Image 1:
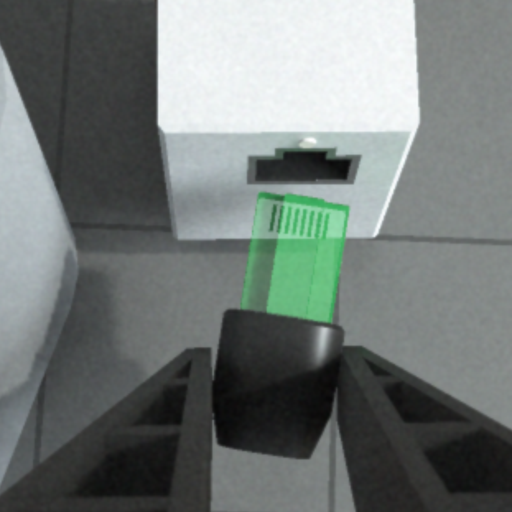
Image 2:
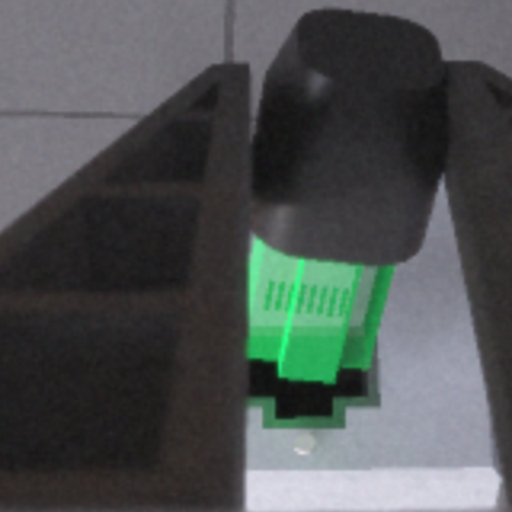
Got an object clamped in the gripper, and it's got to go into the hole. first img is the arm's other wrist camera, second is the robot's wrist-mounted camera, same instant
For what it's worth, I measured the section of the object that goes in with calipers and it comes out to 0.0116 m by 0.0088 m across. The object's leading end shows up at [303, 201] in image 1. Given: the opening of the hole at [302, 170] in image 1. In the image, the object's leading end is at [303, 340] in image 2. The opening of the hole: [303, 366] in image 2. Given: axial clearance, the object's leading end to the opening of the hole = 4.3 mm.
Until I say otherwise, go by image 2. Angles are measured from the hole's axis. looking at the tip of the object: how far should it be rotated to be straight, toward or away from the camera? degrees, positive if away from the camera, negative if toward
+14.6°

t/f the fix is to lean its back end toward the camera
true

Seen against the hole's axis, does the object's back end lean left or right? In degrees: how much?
right, 9.3°

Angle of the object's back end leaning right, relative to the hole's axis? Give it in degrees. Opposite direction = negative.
9.3
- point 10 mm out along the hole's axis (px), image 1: [304, 244]
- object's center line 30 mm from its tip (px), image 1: [266, 433]
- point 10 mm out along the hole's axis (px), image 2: [303, 306]
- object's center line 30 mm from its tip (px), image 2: [364, 70]
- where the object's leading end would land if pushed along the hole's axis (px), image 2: [303, 365]
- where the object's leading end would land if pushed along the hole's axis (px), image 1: [302, 170]

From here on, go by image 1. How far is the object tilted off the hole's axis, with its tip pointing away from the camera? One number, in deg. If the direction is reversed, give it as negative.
-13.7

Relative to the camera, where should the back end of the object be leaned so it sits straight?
Toward the camera

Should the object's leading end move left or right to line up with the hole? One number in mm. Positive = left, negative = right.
0.0
